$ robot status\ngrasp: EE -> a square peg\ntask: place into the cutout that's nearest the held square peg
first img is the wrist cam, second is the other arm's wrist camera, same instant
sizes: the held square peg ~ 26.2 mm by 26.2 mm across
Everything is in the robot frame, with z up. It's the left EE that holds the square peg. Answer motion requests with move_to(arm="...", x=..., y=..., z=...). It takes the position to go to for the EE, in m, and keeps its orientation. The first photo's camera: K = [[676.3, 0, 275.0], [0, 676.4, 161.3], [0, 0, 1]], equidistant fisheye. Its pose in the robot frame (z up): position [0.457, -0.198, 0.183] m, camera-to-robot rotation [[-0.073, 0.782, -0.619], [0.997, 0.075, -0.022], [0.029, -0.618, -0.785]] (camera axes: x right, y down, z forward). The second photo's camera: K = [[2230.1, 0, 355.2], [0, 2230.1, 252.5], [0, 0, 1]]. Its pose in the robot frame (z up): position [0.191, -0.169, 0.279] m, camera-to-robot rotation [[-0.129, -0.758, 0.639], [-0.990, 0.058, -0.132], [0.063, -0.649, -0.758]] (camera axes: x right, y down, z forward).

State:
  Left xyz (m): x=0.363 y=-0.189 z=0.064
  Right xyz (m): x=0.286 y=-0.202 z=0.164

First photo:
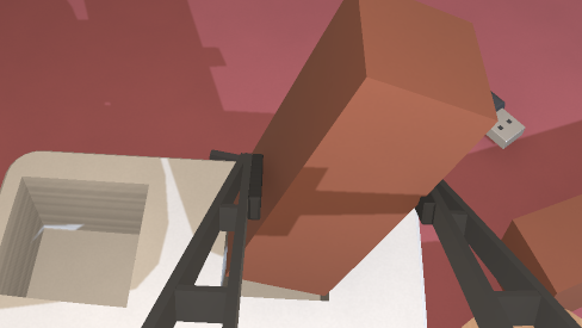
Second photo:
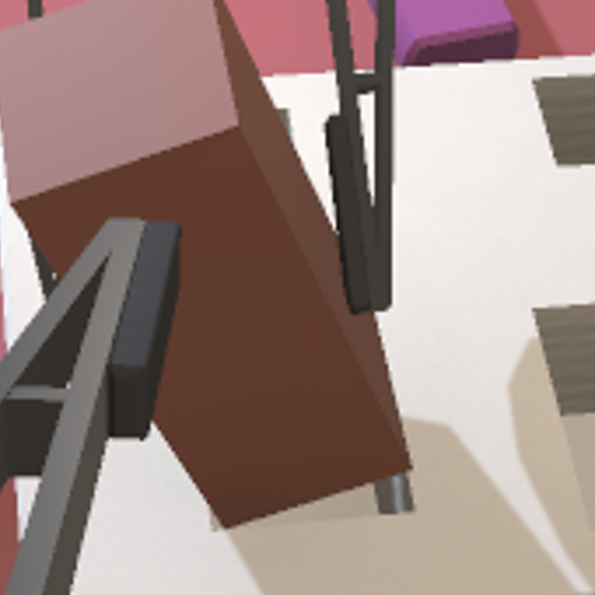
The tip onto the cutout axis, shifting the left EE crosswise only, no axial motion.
move_to(arm="left", x=0.363, y=-0.189, z=0.064)
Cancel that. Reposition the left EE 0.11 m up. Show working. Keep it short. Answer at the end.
Now at x=0.363 y=-0.189 z=0.064
Move by x=0.000 y=0.000 z=0.110
x: 0.363 + 0.000 = 0.363
y: -0.189 + 0.000 = -0.189
z: 0.064 + 0.110 = 0.174
Answer: move_to(arm="left", x=0.363, y=-0.189, z=0.174)
